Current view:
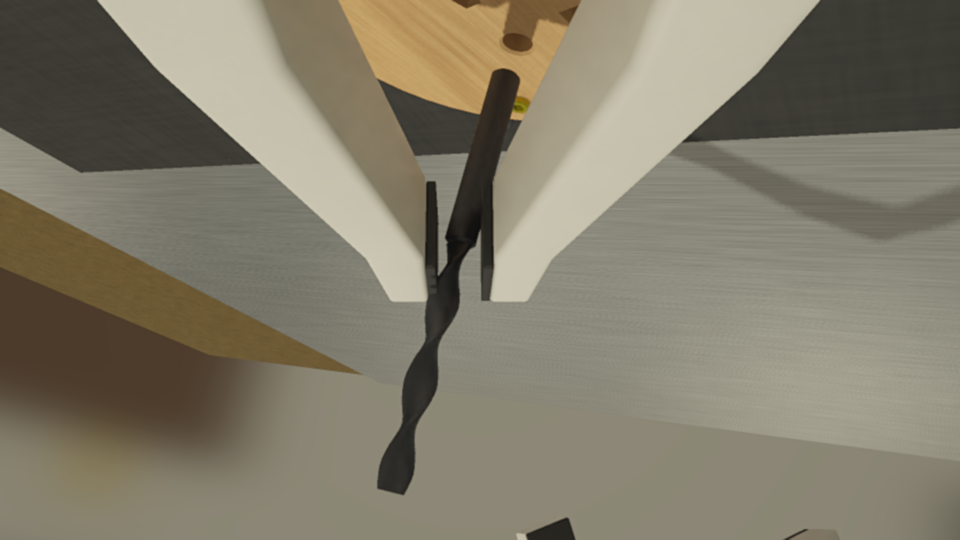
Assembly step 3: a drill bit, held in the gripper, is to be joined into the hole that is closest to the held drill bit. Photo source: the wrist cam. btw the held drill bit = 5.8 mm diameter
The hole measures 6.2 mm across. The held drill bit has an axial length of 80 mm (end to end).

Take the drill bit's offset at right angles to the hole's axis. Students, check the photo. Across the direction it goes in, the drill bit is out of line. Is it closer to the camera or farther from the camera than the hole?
Closer
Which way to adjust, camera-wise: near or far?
Far.
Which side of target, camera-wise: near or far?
Near.
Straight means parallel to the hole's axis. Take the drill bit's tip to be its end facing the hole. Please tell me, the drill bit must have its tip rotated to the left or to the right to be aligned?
To the left.
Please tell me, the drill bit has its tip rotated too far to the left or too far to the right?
Too far to the right.
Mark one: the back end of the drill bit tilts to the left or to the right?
left
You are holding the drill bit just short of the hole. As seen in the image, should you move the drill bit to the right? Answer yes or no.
Yes
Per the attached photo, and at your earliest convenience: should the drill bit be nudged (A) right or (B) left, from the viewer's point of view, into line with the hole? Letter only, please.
A
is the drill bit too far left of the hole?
yes
